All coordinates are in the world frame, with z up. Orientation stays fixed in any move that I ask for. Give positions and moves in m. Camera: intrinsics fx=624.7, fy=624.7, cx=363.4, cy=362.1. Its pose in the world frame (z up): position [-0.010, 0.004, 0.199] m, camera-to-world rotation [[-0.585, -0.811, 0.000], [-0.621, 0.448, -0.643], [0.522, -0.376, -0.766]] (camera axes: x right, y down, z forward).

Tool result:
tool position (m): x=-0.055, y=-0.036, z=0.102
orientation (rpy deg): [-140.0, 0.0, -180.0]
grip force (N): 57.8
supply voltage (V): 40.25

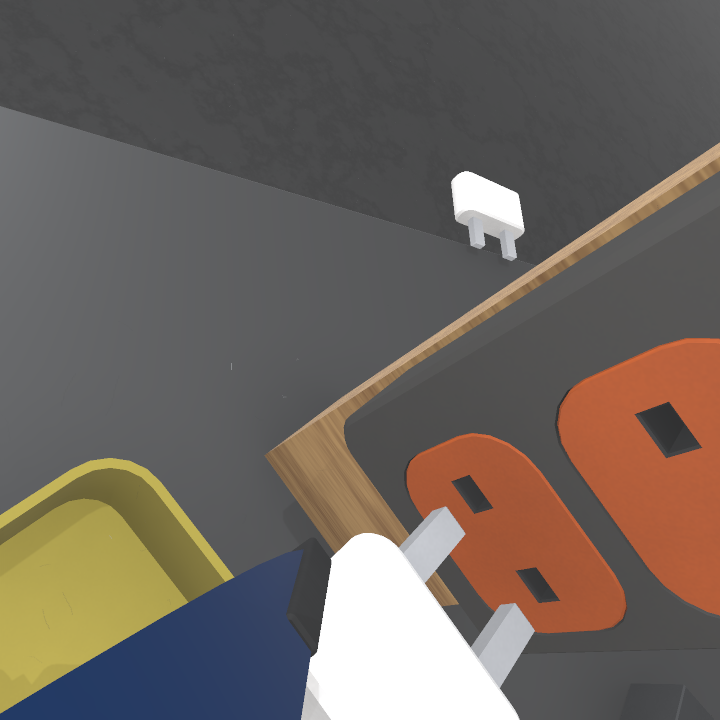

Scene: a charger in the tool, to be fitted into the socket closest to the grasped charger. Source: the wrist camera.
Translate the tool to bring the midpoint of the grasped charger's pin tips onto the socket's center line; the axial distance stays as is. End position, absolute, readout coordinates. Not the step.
x=-0.055, y=-0.036, z=0.102
